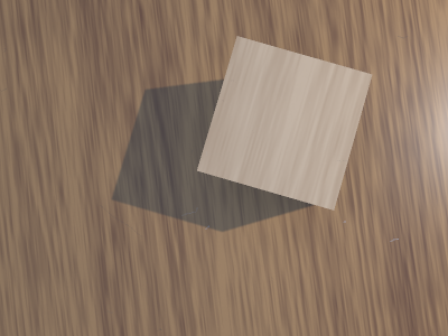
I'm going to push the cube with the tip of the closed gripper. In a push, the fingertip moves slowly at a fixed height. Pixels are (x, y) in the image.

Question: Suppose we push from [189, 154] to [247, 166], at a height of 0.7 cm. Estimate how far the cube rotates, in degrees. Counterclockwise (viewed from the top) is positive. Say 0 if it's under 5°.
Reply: 15
